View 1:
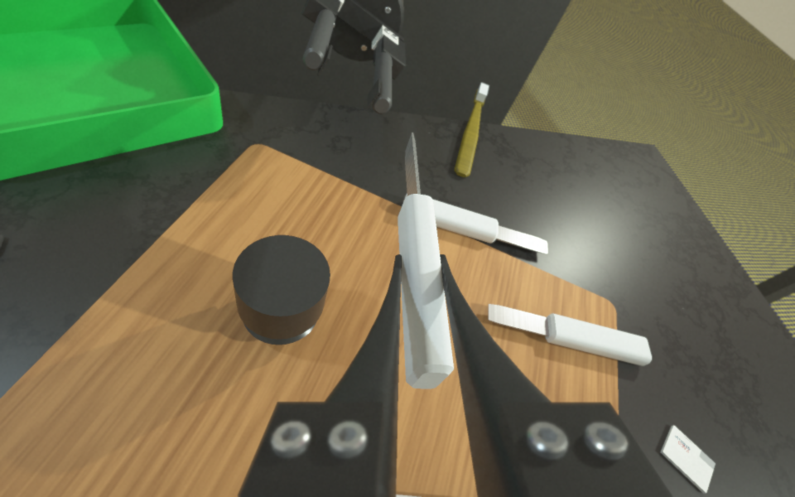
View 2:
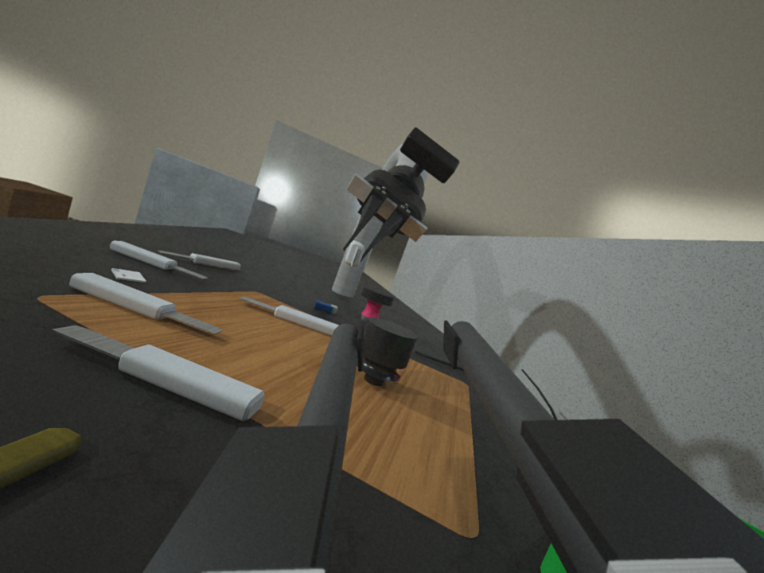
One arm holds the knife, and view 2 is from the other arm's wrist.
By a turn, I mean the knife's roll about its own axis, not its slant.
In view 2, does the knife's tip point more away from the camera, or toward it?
Toward

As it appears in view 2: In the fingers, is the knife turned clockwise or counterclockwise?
Counterclockwise
